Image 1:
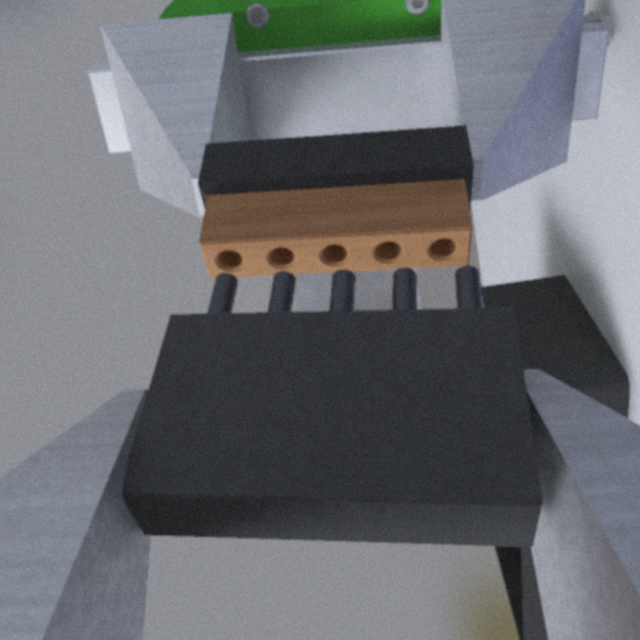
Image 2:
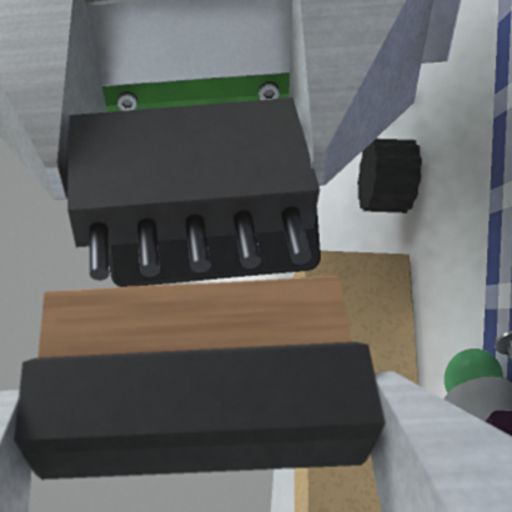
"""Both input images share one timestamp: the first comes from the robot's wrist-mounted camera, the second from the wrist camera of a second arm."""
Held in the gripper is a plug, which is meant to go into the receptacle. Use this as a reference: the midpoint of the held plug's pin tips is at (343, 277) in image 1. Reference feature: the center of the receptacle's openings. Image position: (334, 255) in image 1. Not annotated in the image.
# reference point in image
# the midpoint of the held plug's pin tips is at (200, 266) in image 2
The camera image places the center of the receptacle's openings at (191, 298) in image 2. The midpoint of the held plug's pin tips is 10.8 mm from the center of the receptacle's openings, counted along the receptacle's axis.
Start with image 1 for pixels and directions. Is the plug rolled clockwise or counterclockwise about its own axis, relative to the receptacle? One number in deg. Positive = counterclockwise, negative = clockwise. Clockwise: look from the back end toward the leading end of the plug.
+1

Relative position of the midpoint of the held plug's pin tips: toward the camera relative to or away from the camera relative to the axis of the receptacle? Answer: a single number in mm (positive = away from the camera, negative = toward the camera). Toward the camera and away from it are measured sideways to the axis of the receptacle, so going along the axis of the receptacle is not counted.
-6.6

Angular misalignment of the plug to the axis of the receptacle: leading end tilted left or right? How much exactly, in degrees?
right, 3°

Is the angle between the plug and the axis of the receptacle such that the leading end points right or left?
right

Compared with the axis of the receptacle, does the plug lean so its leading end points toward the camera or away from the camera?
away

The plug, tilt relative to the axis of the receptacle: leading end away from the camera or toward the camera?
away

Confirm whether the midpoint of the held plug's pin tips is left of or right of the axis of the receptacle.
right

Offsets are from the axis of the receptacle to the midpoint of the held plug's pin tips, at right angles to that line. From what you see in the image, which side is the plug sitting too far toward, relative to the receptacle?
The right

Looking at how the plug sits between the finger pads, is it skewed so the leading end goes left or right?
right

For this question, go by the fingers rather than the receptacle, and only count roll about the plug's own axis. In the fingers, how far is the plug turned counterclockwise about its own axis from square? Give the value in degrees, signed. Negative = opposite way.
+4
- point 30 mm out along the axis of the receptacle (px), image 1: (333, 428)
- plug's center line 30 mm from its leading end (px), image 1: (328, 478)
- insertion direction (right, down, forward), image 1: [0.04, -0.75, 0.66]
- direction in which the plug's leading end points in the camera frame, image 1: [0.09, -0.73, 0.68]
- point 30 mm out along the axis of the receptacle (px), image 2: (183, 151)
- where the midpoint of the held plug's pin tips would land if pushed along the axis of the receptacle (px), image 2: (204, 323)
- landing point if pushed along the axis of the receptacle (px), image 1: (343, 222)
